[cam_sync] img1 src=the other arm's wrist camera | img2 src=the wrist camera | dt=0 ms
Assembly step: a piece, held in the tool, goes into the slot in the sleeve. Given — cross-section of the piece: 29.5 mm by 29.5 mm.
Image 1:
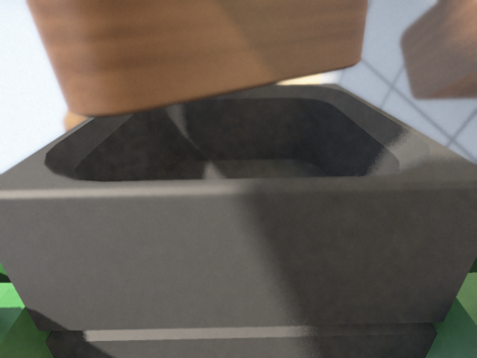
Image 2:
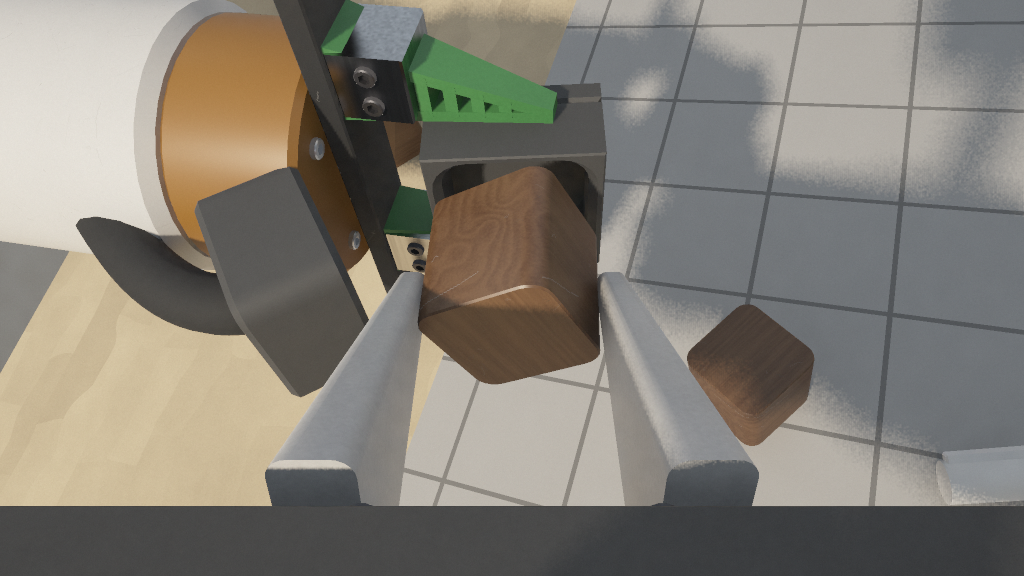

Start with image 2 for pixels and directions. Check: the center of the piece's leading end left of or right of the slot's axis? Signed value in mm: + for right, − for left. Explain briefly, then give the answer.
Leading end at [516, 224], slot at [517, 217]
Gap along the axis ≈ 5.7 mm
Pushed straight in, it lands at [516, 204]
Its miss has a component of 0.9 px left
Scale that way ≈ 4.28 px/mm
Offset = 0.9 / 4.28 = 0.2 mm
Answer: -0.2
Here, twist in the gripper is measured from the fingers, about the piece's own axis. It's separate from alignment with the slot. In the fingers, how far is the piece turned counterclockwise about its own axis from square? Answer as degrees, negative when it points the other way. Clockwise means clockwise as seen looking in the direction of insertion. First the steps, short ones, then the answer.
Across its leading end, its midline runs from [462, 243] to [575, 203]
Square in the fingers, that would run from [451, 222] to [581, 226]
So it's rolled about 30° counterclockwise
Answer: 30
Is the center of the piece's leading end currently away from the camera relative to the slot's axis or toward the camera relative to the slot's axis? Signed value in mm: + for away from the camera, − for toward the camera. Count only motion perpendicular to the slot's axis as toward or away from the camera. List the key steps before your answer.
Image 2: leading end at [516, 224], slot at [517, 217]
Image 1: leading end at [198, 68], slot at [236, 112]
Let g be the gap along the axis, d the offset away from image 2's camera, and s the offset to the right in image 2
s ≈ -0.2 mm
In image 2 it looks 1.5 mm out along the axis: 0.78 g + 0.63 d = 1.5
In image 1 it looks -4.6 mm across the axis (right is positive): 1.0 d + 0.06 s = -4.6
Solving: g = 5.6 mm, d = -4.6 mm
Answer: -4.6
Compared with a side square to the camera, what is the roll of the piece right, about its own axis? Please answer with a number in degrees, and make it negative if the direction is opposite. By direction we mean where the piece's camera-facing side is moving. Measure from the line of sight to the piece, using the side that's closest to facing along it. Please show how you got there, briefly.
Across its leading end, its midline runs from [462, 243] to [575, 203]
Square to the camera, that would run from [451, 220] to [581, 227]
So it's rolled about 31° left
Answer: -31
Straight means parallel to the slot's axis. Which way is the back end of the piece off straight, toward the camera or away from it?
Toward the camera, by 4°.
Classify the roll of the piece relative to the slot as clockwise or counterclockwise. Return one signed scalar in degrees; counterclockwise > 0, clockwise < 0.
26
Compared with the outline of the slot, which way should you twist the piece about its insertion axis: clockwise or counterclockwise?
Twist it clockwise.
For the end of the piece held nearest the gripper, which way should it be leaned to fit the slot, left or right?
right
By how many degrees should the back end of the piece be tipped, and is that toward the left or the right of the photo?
2°, toward the right.
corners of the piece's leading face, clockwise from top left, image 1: [72, 72], [246, 46], [381, 62], [66, 129]
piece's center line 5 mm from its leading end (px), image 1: [192, 23]
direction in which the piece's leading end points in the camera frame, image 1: [0.08, 0.86, 0.50]
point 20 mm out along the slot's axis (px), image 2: [517, 287]
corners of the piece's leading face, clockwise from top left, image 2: [425, 204], [544, 158], [602, 243], [494, 277]
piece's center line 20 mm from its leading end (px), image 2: [512, 295]
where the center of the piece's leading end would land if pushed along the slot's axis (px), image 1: [202, 113]
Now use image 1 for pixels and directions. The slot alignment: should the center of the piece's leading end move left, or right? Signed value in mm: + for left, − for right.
-4.6
